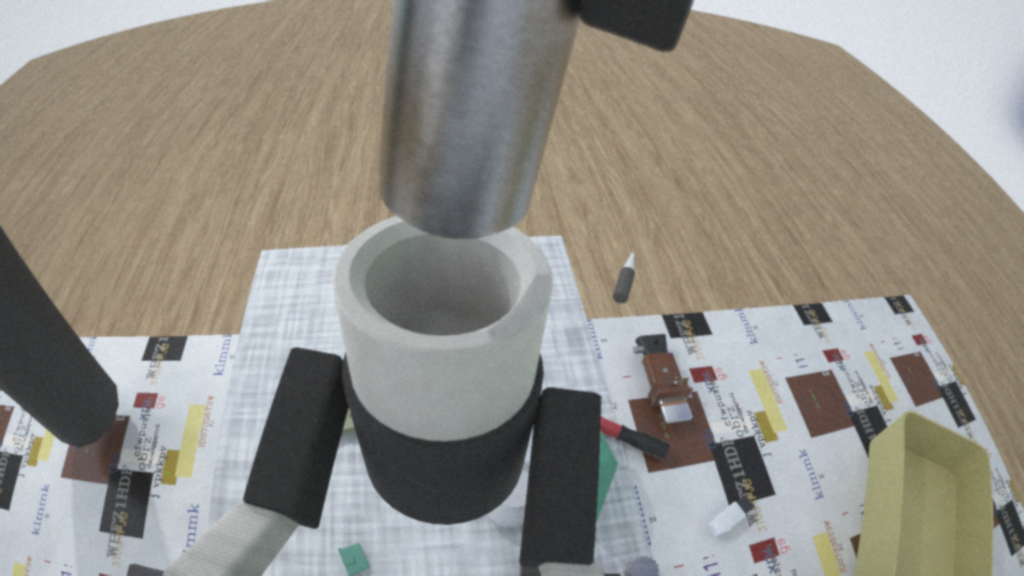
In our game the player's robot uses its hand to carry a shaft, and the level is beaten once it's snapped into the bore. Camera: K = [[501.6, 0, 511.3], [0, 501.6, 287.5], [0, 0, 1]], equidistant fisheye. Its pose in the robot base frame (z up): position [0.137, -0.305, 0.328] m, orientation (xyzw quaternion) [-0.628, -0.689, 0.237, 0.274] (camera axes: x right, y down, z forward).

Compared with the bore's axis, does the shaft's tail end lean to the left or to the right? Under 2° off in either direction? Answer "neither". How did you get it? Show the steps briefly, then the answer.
Tip at x=452, y=201
20 mm back along its center line: x=478, y=53
If it were straight, that would be at x=459, y=49
The difference has a component of 18.1 px to the right
At about 9.18 px/mm, that's 18.1 / 9.18 = 2.0 mm
Its tail end leans asin(2.0 / 20) = 6° that way, so its tip points to the left
Answer: Right
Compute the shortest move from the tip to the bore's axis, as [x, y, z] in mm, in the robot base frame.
[2.1, -0.8, 0.2]
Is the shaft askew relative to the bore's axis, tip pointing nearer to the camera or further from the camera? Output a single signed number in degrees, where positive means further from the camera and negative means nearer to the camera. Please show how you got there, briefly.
If it were straight, the shaft would be seen about 58° from end-on
It's seen about 56° from end-on
Its tail end leans 58 - 56 = 2° nearer to the camera, so its tip points further from the camera
Answer: 2
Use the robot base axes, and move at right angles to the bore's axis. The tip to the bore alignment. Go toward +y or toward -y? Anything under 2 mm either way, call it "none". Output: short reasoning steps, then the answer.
Move to the right ≈ -1.1 mm, along [-0.14, 0.99, -0.03]
Move further from the camera ≈ -2.0 mm, along [-0.98, -0.14, -0.11]
y: -1.1 × 0.99 + -2.0 × -0.14 = -0.8 mm
Answer: none
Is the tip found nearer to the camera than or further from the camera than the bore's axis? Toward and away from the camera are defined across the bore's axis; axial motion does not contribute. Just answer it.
Further
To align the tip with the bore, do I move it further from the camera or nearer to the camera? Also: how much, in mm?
Nearer, 2.0 mm
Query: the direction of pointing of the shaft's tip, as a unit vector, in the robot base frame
[0.08, -0.11, -0.99]
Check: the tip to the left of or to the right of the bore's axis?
Right
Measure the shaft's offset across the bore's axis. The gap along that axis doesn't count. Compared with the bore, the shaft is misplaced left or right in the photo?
Right
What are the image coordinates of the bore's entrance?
x=442, y=267
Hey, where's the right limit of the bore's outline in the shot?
x=521, y=269
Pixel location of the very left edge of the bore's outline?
x=364, y=266
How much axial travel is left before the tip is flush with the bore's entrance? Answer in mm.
9.5 mm
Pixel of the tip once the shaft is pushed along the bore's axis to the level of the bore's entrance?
x=451, y=259
